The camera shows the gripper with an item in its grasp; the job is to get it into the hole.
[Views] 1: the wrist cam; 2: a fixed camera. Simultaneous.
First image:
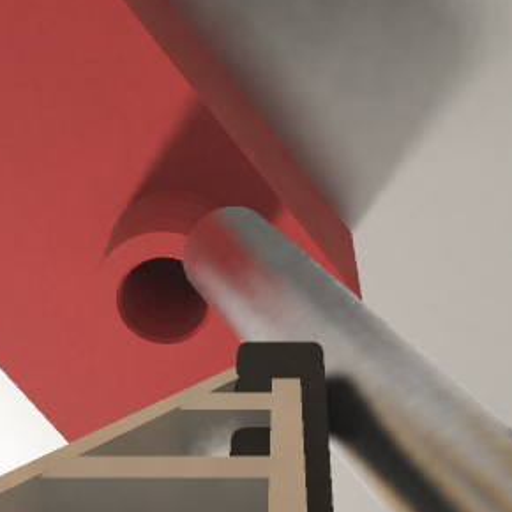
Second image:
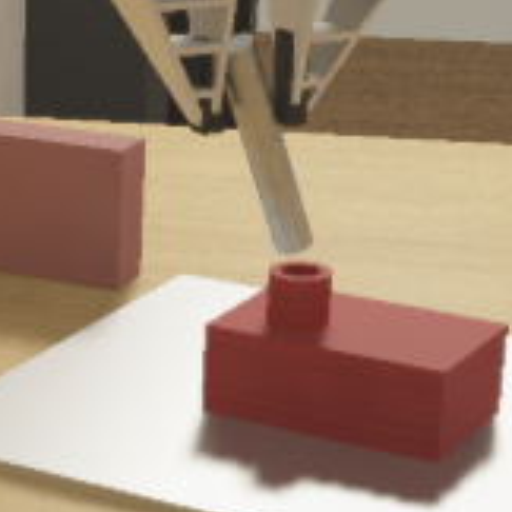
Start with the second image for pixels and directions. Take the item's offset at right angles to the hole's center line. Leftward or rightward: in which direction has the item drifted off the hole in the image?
Leftward
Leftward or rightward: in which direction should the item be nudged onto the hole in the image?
Rightward
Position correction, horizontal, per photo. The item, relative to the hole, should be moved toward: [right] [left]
Right
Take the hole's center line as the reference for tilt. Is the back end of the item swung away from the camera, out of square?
No
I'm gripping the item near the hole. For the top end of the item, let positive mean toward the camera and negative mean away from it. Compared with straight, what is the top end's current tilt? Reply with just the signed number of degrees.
12.3
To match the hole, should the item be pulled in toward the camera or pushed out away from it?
Pushed out
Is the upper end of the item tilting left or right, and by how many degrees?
Left, 17.6 degrees
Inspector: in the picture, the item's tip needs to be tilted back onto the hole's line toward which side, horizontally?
Left
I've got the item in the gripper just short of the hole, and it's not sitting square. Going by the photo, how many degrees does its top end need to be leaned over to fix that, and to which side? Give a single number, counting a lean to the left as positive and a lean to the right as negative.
-17.6°
